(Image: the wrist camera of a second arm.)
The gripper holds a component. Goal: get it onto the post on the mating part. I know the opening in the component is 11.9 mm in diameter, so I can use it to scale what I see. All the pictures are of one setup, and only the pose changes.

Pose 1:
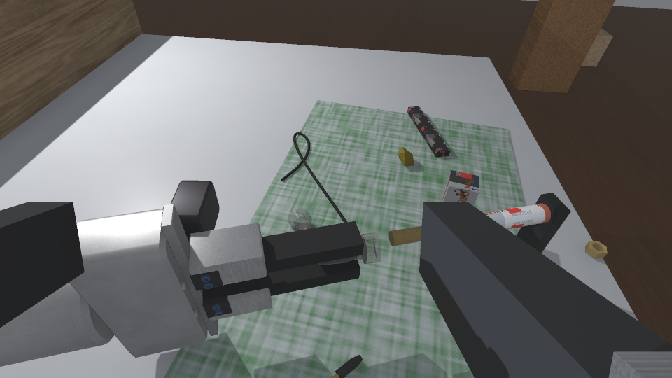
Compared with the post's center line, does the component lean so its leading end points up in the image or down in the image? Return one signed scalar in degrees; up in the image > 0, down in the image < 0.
-3
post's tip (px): [391, 238]
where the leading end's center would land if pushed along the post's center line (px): [391, 244]

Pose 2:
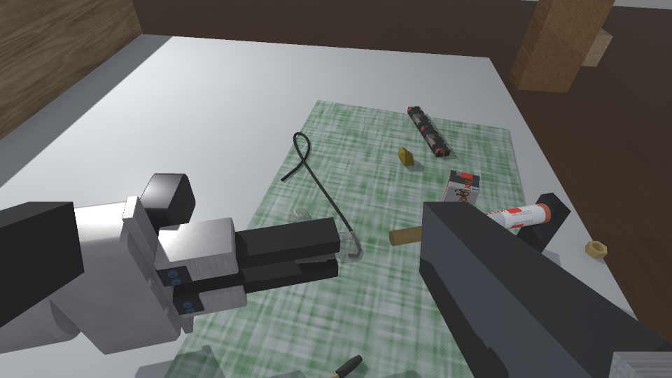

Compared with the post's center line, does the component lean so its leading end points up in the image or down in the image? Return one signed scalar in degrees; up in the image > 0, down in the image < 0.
-4
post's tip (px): [391, 238]
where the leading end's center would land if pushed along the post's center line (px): [391, 240]

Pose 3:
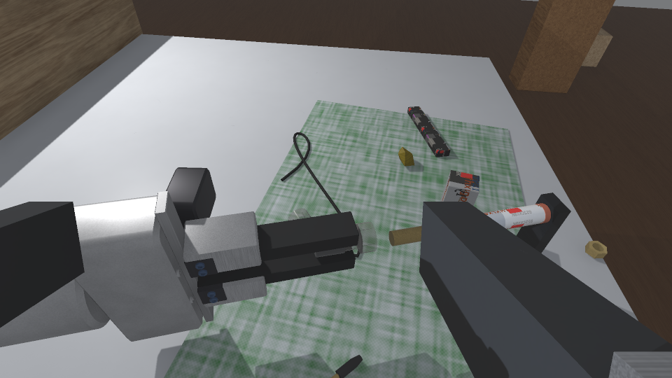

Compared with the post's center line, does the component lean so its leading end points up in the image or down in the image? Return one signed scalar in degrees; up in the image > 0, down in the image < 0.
0
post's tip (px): [391, 238]
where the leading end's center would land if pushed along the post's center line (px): [389, 233]

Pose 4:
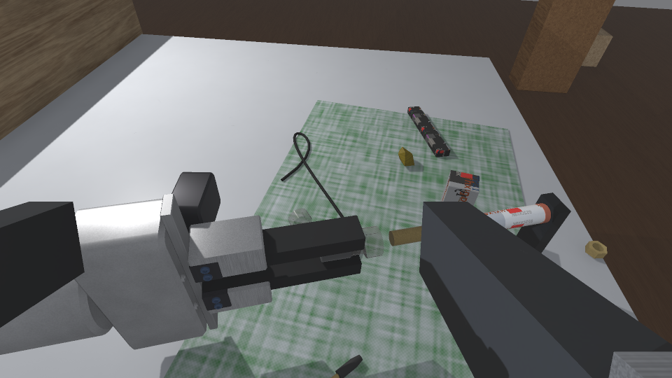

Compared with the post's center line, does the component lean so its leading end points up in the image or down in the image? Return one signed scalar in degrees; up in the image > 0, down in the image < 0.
0
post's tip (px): [391, 238]
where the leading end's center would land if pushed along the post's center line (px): [391, 238]

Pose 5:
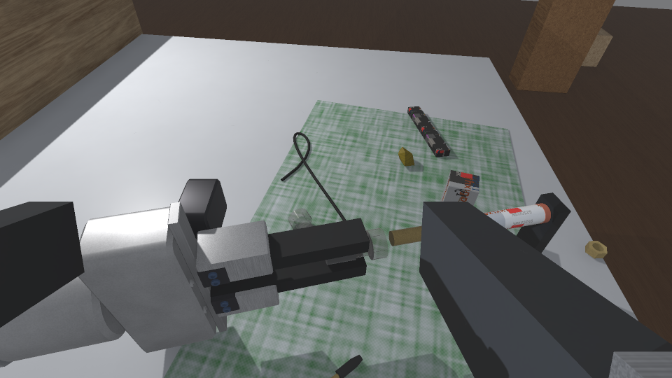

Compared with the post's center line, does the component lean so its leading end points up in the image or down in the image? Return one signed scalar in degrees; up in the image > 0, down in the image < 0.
1
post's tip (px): [391, 238]
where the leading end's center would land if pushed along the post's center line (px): [390, 241]
